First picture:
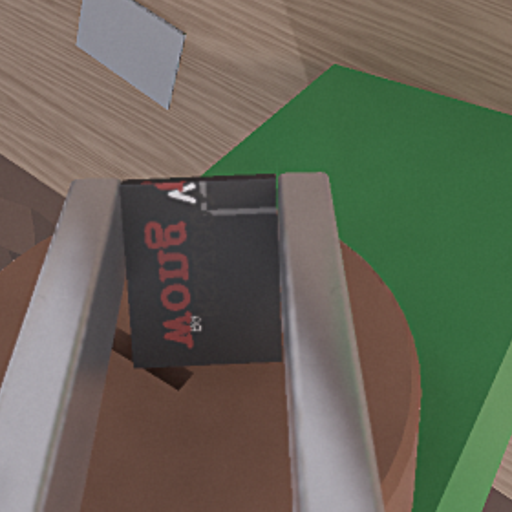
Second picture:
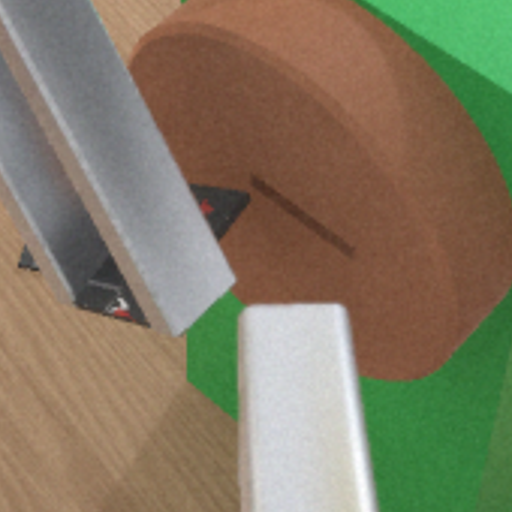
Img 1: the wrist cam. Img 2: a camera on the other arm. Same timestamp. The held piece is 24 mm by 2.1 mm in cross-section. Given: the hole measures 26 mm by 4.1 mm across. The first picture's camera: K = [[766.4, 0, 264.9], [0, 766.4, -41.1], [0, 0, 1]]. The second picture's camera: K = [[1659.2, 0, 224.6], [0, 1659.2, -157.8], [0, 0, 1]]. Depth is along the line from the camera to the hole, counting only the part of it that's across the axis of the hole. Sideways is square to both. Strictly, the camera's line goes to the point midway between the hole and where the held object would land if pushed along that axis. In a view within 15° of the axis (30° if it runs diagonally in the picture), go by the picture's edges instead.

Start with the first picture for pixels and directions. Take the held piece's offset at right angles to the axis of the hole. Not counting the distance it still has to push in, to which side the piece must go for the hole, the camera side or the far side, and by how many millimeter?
To the far side, 12 mm.
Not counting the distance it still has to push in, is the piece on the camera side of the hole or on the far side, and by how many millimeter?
On the camera side, 12 mm.
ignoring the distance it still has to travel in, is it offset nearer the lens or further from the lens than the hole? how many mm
nearer the lens, 12 mm
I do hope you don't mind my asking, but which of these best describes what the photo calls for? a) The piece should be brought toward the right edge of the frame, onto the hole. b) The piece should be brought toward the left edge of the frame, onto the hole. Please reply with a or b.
b
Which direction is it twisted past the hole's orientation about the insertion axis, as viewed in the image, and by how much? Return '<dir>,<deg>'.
counterclockwise,35
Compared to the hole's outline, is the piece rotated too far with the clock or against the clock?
against
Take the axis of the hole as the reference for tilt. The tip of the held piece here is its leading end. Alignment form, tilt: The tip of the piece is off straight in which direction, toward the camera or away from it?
The tip is off straight by 10° toward the camera.
